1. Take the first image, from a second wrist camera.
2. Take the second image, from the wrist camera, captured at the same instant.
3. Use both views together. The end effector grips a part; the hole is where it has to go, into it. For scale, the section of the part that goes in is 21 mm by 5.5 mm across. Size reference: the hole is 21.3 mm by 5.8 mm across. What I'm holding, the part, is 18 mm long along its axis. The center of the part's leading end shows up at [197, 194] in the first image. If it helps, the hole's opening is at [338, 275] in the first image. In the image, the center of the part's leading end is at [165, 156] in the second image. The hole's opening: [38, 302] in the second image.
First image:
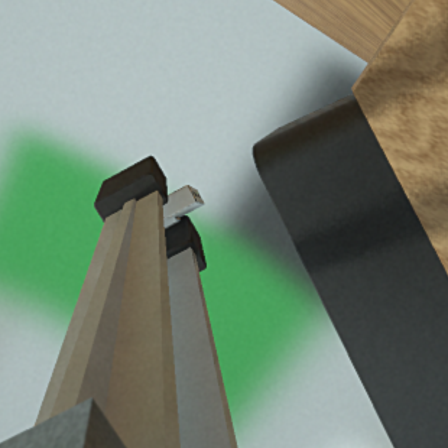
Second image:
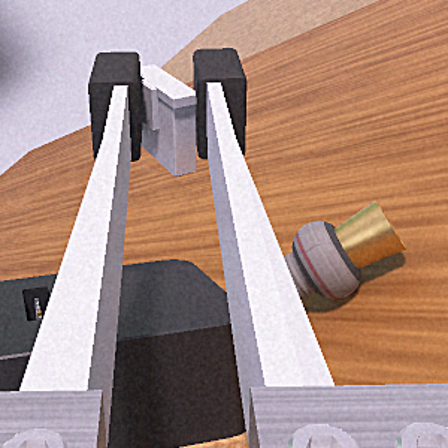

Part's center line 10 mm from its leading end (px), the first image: [167, 210]
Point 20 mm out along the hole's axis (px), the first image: [265, 297]
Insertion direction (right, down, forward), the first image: [0.81, -0.42, -0.40]
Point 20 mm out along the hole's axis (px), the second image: [30, 210]
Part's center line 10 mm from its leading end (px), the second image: [164, 115]
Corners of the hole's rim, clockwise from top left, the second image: [21, 289], [47, 286], [56, 317], [27, 321]
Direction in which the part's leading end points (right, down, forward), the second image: [0.04, 0.91, 0.42]
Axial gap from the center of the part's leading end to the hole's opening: 27.8 mm
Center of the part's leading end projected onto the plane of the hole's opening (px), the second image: [172, 275]
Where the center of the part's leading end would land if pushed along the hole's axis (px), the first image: [284, 157]
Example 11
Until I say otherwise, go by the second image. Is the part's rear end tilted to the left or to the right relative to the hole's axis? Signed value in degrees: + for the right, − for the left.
0
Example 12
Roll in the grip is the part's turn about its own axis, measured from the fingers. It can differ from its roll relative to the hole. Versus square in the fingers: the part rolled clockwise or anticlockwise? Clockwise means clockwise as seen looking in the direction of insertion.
Anticlockwise
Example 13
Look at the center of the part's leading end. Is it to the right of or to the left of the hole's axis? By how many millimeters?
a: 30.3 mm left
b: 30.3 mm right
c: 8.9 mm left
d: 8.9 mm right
b
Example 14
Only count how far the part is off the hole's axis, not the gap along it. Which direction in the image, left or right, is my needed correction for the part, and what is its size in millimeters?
Left, 30.3 mm
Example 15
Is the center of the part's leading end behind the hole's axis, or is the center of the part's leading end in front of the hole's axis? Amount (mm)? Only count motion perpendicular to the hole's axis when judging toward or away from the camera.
11.0 mm behind
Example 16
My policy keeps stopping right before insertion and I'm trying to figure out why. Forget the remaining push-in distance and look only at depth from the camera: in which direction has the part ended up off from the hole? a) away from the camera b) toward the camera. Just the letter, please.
a
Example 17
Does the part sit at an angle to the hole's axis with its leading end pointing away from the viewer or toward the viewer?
Away
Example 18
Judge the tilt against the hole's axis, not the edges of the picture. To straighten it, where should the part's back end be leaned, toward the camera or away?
It should be leaned away from the camera.
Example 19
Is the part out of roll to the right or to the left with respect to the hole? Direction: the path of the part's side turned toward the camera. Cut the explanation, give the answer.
Right
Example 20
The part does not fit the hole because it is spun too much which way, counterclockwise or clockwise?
counterclockwise
